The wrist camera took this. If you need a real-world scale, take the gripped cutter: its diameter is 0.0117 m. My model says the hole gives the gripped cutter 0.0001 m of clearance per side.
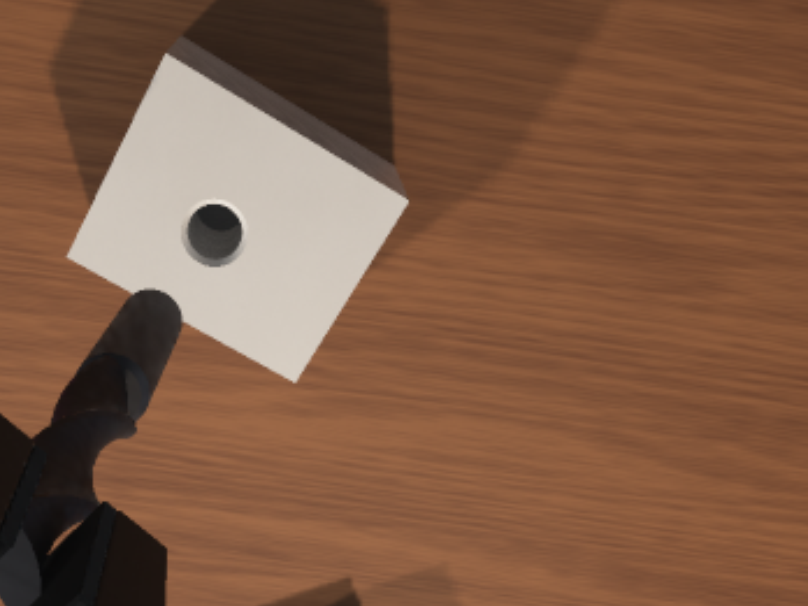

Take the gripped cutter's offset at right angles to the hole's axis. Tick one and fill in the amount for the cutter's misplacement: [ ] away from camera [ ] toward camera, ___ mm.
Away from camera, 8.6 mm

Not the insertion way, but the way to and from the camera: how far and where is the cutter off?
8.6 mm too far from the camera

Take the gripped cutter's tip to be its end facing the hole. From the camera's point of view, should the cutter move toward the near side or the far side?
Toward the near side.

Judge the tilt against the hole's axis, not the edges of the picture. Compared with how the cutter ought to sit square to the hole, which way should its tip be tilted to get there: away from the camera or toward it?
Toward it

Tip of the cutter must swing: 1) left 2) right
1

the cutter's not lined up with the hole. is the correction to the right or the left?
to the right

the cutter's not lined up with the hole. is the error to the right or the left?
to the left
